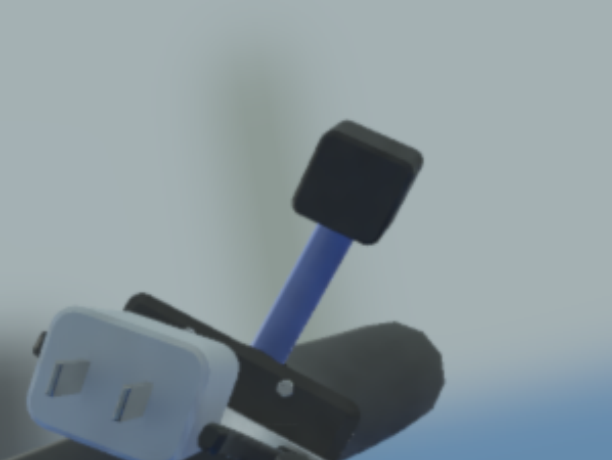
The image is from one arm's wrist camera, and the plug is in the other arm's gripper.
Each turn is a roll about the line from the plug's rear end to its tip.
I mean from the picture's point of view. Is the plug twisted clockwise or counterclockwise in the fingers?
counterclockwise
